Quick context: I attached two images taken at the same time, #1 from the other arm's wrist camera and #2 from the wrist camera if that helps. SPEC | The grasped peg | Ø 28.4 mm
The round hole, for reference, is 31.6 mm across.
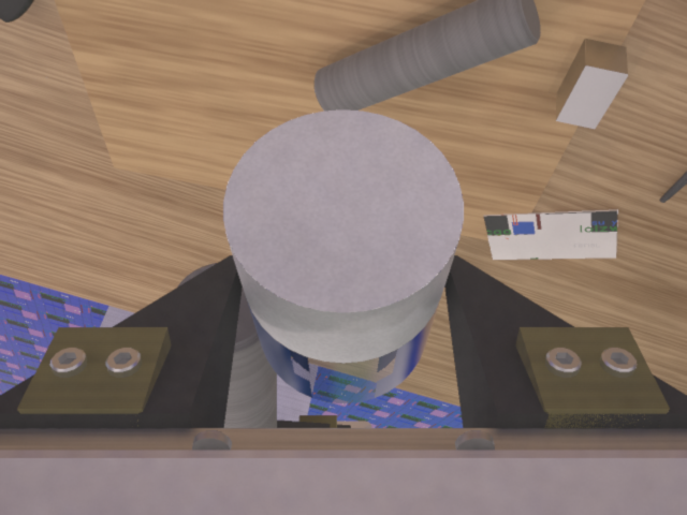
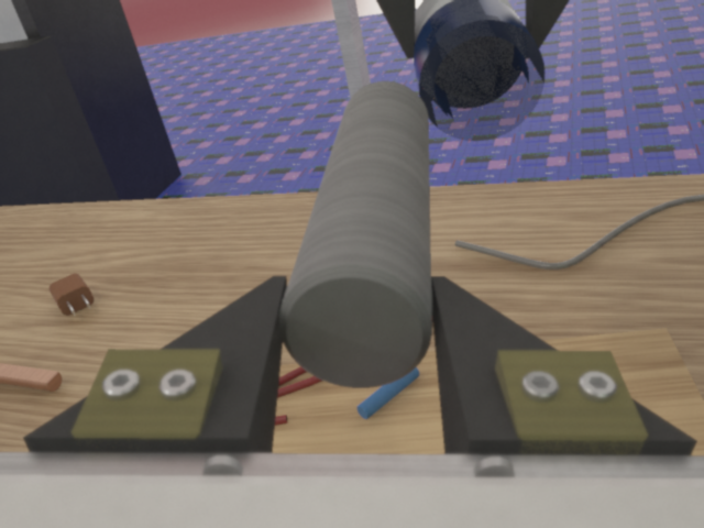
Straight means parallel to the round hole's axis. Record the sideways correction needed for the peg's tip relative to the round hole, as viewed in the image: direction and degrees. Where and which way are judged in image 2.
Left, 3°
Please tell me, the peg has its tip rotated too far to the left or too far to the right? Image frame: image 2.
Too far to the right.
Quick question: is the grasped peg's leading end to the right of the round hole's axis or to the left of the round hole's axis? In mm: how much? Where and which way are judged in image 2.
left, 33.5 mm
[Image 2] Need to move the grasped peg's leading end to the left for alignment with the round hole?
no
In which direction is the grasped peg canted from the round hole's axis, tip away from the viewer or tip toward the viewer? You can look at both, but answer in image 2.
away
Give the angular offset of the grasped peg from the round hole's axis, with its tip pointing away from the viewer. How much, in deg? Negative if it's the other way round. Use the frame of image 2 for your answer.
+6
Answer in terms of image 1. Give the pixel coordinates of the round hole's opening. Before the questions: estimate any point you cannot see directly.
(343, 319)
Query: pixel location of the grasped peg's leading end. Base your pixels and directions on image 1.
(223, 302)
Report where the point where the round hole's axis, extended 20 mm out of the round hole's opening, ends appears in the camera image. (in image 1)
(343, 347)
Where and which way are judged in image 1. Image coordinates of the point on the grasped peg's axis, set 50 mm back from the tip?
(233, 376)
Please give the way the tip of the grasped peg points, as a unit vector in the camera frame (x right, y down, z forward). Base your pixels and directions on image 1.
[0.08, -0.55, -0.83]
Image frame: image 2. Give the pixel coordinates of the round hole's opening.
(481, 83)
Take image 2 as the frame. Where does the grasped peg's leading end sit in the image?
(385, 122)
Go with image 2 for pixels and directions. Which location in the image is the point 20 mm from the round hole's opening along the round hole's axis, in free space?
(491, 107)
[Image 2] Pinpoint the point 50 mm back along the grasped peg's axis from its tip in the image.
(376, 184)
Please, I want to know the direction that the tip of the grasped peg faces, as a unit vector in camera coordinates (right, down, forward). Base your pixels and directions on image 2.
[0.09, -0.52, 0.85]
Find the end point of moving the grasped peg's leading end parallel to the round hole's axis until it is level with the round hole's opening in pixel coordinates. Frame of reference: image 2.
(384, 109)
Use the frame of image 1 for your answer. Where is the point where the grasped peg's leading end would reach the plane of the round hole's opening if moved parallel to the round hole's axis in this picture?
(216, 286)
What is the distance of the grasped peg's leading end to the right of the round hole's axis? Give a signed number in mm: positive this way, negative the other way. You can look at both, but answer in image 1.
-29.2
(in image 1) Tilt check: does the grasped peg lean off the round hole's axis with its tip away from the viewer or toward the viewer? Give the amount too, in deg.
away, 4°
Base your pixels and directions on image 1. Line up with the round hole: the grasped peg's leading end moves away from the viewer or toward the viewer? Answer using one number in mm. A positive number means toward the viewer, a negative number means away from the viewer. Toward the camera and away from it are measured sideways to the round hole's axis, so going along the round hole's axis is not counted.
+16.5
